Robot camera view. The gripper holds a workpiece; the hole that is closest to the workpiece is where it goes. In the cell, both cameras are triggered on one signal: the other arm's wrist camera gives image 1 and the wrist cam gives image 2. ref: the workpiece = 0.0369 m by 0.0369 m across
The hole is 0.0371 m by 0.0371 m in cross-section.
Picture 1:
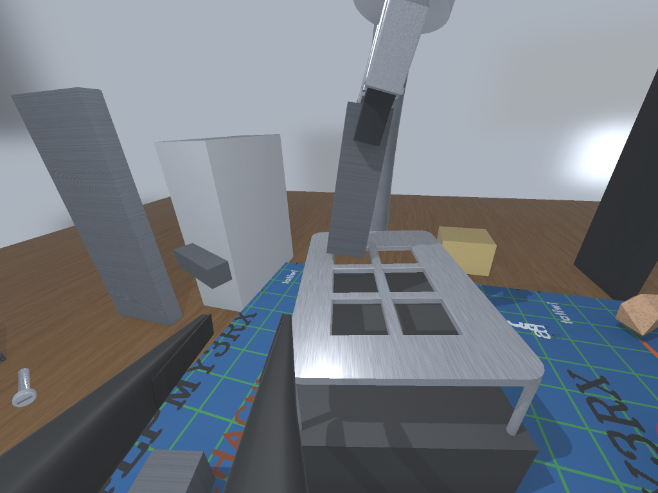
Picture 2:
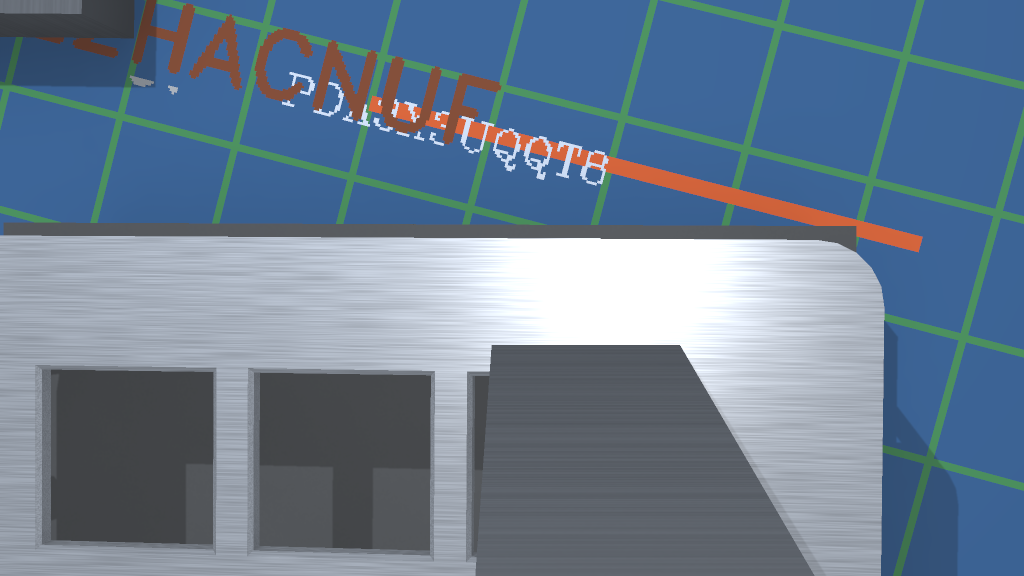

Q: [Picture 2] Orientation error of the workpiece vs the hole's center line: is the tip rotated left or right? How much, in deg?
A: Left, 5°
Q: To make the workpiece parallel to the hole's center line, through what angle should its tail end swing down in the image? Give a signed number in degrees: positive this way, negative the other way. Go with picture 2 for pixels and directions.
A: -10
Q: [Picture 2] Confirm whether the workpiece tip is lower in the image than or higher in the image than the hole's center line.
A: Higher
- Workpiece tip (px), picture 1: (344, 248)
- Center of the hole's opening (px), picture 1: (352, 254)
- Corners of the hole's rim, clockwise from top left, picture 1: (334, 247), (368, 246), (372, 263), (334, 264)
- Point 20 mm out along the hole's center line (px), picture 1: (352, 237)
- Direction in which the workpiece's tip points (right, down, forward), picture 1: [-0.13, 0.93, 0.35]
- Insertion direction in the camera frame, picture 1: [0.04, 0.90, 0.43]
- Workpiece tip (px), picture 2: (584, 435)
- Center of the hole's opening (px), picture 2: (562, 469)
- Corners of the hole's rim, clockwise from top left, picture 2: (472, 376), (655, 379), (653, 562), (470, 557)
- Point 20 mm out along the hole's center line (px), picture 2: (557, 486)
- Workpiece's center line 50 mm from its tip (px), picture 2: (602, 530)
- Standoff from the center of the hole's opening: 4.8 mm
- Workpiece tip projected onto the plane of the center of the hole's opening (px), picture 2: (585, 432)
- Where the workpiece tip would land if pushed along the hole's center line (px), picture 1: (344, 252)
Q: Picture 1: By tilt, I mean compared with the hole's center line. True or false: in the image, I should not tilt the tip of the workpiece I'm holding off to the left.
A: True
